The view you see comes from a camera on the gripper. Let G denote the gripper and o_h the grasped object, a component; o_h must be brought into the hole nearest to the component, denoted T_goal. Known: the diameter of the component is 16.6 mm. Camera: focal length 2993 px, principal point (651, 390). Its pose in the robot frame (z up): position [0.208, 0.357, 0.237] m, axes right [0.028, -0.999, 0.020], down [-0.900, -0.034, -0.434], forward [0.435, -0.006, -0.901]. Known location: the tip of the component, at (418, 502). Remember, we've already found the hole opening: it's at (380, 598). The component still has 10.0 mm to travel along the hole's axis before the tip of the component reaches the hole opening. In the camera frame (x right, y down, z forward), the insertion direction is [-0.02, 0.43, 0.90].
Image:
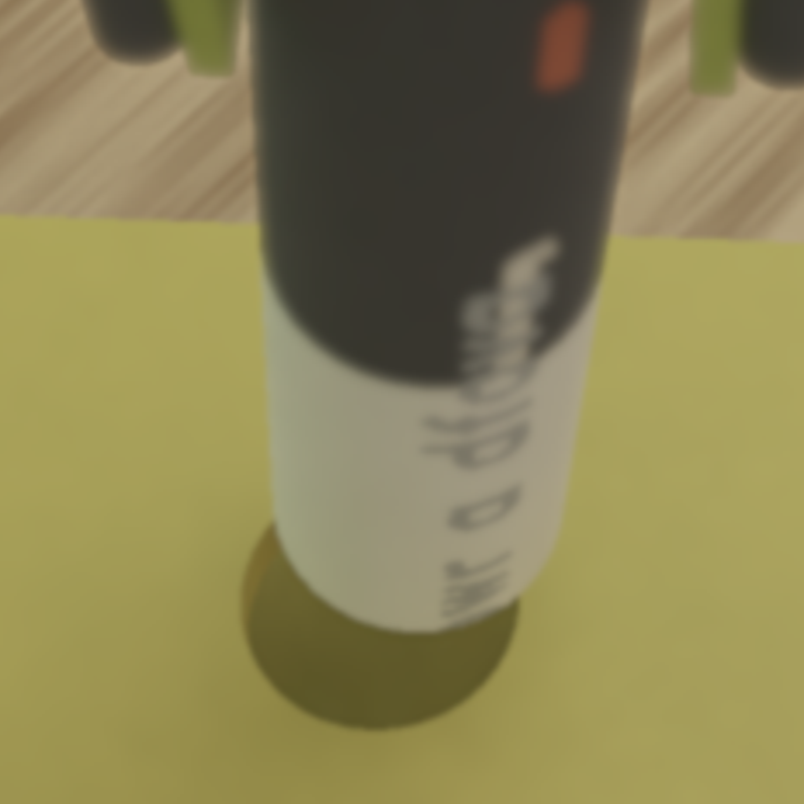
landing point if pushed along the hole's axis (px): (426, 568)
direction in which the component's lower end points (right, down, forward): [-0.09, 0.43, 0.90]
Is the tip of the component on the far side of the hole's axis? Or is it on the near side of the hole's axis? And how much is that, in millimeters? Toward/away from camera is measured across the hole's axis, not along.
far side, 1.5 mm
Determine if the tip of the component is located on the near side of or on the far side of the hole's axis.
far side
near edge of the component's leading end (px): (435, 620)
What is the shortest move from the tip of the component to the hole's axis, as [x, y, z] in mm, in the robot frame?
[-2.0, 2.7, 0.0]
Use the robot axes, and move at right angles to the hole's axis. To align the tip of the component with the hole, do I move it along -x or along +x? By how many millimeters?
-x, 2.0 mm
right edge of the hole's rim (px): (518, 577)
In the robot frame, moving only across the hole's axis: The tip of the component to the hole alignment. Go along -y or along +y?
+y
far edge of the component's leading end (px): (401, 387)
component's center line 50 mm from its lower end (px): (445, 38)
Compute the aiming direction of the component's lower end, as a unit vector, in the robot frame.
[0.00, 0.07, -1.00]
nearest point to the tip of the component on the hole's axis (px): (369, 533)
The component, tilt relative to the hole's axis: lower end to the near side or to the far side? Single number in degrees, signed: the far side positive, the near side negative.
+1
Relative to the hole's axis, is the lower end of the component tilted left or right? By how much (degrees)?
left, 4 degrees
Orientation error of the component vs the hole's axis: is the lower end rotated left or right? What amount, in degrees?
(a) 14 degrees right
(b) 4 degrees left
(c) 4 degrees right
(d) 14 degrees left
b
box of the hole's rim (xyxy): [240, 471, 519, 730]
